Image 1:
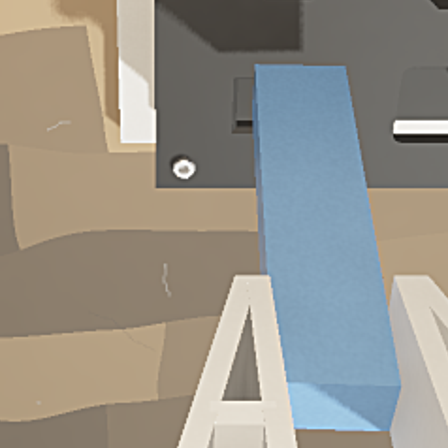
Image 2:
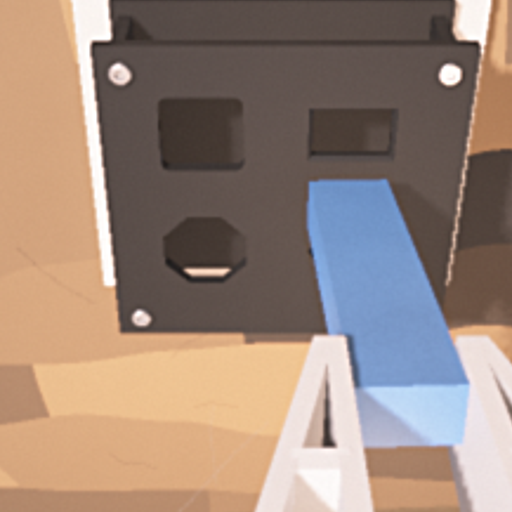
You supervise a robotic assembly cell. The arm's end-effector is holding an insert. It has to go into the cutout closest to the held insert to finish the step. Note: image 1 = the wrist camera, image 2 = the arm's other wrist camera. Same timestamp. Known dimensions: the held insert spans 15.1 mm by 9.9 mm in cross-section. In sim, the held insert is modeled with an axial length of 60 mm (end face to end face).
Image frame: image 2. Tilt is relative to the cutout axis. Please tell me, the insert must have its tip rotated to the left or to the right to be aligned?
To the right.
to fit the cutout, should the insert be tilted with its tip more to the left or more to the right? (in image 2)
right
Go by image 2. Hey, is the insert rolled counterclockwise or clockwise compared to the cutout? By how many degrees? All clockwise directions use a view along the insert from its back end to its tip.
0°
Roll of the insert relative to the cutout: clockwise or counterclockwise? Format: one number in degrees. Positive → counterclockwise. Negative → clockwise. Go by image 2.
0
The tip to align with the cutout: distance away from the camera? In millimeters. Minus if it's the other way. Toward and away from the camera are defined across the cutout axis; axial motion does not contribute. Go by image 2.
-9.4
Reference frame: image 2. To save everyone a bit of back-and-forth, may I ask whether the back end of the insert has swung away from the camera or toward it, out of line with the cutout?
Toward
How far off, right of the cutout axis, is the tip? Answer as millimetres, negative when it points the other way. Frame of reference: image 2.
-3.4
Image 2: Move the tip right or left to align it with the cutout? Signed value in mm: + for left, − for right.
-3.4
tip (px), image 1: (297, 87)
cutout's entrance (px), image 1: (280, 105)
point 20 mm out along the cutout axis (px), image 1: (292, 173)
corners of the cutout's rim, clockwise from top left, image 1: (238, 81), (325, 81), (320, 129), (236, 129)
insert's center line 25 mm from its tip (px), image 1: (309, 195)
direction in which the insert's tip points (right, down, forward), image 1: [0.04, -0.61, 0.79]
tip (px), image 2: (346, 203)
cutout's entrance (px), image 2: (352, 135)
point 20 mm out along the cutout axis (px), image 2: (363, 192)
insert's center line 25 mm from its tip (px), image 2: (367, 272)
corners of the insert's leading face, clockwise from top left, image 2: (309, 181), (386, 179), (383, 224), (307, 226)
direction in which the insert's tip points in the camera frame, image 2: [-0.04, -0.39, 0.92]
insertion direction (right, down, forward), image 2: [0.00, -0.51, 0.86]
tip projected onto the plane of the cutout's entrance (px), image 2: (342, 177)
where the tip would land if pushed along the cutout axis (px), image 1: (291, 59)
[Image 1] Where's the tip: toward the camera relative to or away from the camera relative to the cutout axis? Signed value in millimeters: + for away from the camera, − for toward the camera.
-9.4
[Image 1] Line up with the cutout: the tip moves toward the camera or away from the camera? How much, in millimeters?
9.4 mm away
